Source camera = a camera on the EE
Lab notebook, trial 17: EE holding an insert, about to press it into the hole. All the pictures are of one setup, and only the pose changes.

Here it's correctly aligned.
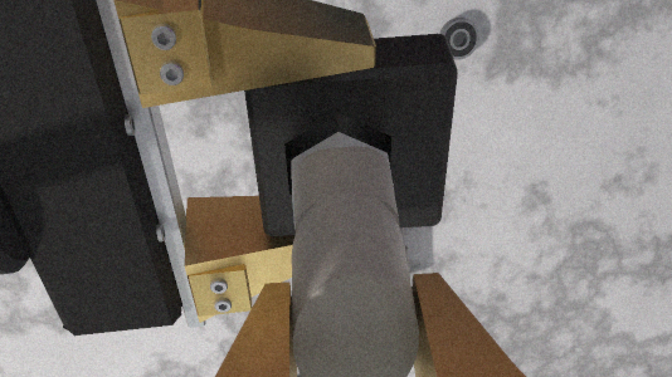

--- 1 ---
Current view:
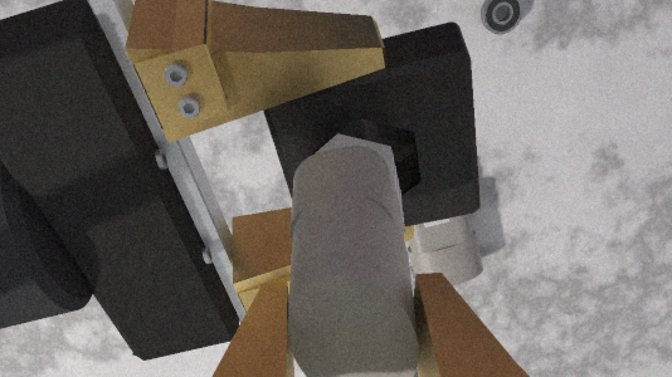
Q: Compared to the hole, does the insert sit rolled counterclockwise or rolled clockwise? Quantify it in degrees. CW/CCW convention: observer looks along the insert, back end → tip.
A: 1.8° counterclockwise
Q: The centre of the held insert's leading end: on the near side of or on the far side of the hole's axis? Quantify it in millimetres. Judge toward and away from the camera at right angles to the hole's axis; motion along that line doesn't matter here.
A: 2.2 mm to the near side
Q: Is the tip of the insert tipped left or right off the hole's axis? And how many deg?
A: 2.4° right
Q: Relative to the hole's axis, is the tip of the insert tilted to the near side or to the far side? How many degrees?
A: 0.5° to the far side
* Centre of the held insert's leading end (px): (349, 177)
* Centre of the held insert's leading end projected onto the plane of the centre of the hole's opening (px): (348, 163)
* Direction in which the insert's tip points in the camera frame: [0.04, -0.75, 0.66]
